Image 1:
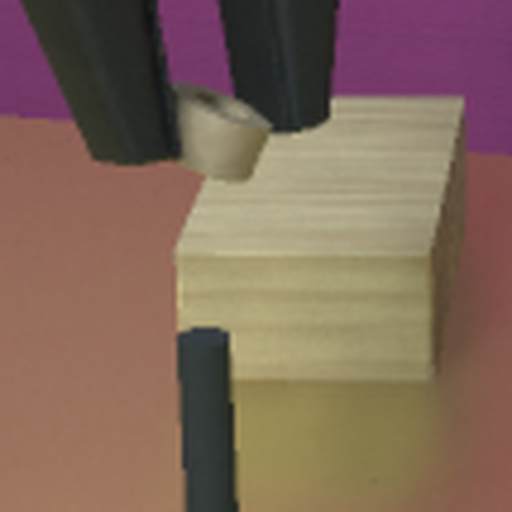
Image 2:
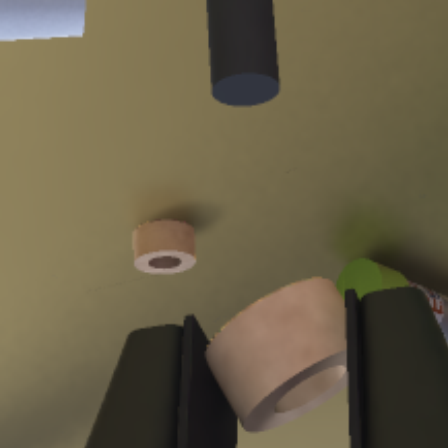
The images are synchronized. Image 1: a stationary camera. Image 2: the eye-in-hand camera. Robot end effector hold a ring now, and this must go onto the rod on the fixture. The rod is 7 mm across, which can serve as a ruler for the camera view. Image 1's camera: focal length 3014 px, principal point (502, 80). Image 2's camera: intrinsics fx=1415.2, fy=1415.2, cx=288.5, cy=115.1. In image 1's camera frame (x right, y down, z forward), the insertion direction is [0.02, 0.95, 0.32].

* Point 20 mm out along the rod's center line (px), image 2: (259, 275)
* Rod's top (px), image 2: (245, 90)
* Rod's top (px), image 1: (202, 336)
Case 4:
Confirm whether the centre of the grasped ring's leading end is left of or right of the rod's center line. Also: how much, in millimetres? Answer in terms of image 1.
Right, 0.6 mm
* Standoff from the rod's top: 24.5 mm
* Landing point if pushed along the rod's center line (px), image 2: (251, 90)
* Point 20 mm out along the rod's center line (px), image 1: (195, 192)
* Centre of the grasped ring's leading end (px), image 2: (268, 320)
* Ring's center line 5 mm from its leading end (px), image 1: (213, 124)
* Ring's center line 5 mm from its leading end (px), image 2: (295, 365)
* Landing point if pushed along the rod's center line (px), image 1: (207, 337)
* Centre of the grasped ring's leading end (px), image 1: (198, 159)
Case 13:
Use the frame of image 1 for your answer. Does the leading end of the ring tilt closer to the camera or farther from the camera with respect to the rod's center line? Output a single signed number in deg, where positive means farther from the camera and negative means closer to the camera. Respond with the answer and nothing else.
-5
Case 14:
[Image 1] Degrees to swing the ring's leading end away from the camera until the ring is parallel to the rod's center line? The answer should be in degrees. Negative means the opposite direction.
5
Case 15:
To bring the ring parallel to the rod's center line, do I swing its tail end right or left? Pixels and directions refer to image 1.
Left
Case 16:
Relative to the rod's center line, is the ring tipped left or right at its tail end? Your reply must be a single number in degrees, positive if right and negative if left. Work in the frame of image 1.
25
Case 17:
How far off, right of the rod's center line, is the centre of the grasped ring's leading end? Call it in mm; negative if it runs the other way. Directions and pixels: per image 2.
0.6
